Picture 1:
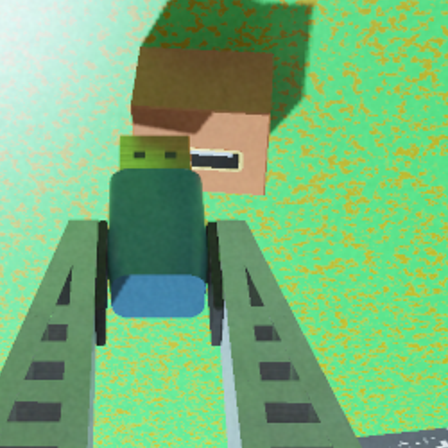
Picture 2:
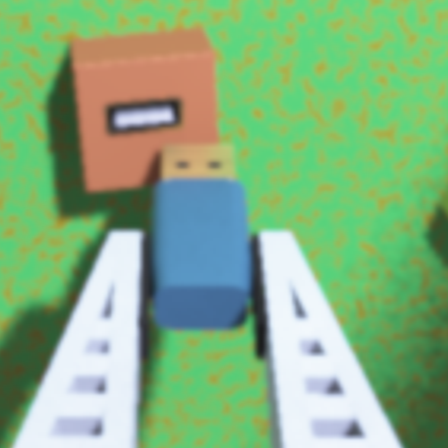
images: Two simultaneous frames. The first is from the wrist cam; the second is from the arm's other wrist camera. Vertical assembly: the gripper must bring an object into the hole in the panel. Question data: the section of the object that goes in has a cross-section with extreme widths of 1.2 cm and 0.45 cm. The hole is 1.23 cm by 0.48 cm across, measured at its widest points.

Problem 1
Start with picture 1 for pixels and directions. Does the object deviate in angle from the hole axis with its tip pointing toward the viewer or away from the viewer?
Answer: Away
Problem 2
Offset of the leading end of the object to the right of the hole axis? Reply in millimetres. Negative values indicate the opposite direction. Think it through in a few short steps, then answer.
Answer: Tip at (154, 144), hole at (204, 159)
Gap along the axis ≈ 2.7 mm
Pushed straight in, it lands at (156, 132)
Its miss has a component of 51.1 px to the left
Scale that way ≈ 5.67 px/mm
Offset = 51.1 / 5.67 = 9.0 mm
=> -9.0
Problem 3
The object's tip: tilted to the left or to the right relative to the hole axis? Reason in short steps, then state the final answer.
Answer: Tip at (154, 144)
30 mm back along its center line: (157, 268)
If it were straight, that would be at (133, 295)
The difference has a component of 21.5 px to the right
At about 6.57 px/mm, that's 21.5 / 6.57 = 3.3 mm
Its back end leans asin(3.3 / 30) = 6° that way, so its tip points to the left
=> Left
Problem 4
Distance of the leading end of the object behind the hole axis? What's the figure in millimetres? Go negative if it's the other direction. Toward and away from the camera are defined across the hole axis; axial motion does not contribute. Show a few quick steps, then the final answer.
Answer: Picture 1: tip at (154, 144), hole at (204, 159)
Picture 2: tip at (197, 154), hole at (144, 116)
Let g be the gap along the axis, d the offset away from picture 1's camera, and s the offset to the right in picture 1
s ≈ -9.0 mm
In picture 1 it looks -1.7 mm out along the axis: 0.79 g + 0.61 d + 0.02 s = -1.7
In picture 2 it looks 8.4 mm out along the axis: 0.39 g - 0.89 d - 0.22 s = 8.4
Solving: g = 2.7 mm, d = -6.0 mm
=> -6.0
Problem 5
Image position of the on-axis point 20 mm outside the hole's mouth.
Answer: (194, 254)
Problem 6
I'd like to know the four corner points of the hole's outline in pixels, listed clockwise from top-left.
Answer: (169, 148), (239, 153), (238, 169), (170, 165)
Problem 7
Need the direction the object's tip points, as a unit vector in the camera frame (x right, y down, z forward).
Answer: [0.01, -0.61, 0.80]
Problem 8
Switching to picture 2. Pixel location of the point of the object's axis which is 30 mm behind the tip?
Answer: (200, 279)
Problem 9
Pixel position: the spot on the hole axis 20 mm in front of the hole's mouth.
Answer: (156, 166)
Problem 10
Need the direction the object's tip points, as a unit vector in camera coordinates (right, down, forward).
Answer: [0.01, -0.61, 0.80]
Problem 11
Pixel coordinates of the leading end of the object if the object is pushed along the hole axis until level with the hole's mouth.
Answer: (195, 147)
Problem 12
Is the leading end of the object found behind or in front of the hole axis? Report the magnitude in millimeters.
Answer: Behind, 8.3 mm
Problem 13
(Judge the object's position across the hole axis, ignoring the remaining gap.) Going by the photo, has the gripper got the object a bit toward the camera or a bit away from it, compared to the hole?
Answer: A bit away from the camera, 8.3 mm.
